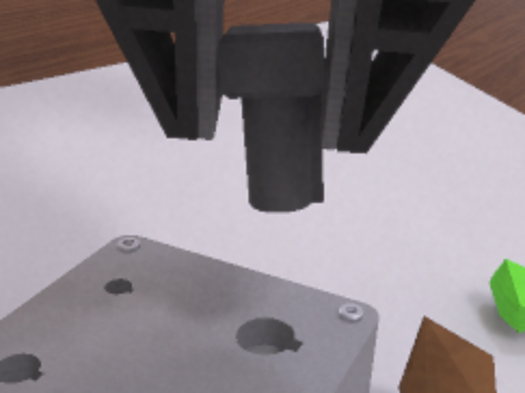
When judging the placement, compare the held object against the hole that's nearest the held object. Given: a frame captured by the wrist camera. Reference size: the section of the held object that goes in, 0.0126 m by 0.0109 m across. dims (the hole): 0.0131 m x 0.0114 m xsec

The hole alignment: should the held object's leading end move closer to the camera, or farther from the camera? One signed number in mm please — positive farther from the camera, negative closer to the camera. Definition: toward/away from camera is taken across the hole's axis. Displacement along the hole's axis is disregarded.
1.1
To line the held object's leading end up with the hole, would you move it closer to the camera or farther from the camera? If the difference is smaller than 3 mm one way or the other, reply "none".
none
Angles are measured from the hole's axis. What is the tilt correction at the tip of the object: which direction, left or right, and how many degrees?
Left, 4.5°
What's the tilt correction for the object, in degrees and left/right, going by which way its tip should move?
4.5° left
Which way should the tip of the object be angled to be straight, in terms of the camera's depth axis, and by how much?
Away from the camera, 8.6°
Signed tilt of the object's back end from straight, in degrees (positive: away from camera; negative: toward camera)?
+8.6°
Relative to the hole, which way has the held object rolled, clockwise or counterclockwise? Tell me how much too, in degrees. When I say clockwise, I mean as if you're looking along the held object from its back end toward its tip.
Counterclockwise, 25.4 deg
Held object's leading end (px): (281, 202)
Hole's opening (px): (265, 335)
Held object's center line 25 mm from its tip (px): (272, 48)
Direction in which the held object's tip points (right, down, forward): [0.04, 0.90, 0.42]
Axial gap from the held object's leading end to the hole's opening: 29.5 mm
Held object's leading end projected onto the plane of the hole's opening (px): (277, 339)
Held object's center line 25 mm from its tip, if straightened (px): (285, 53)
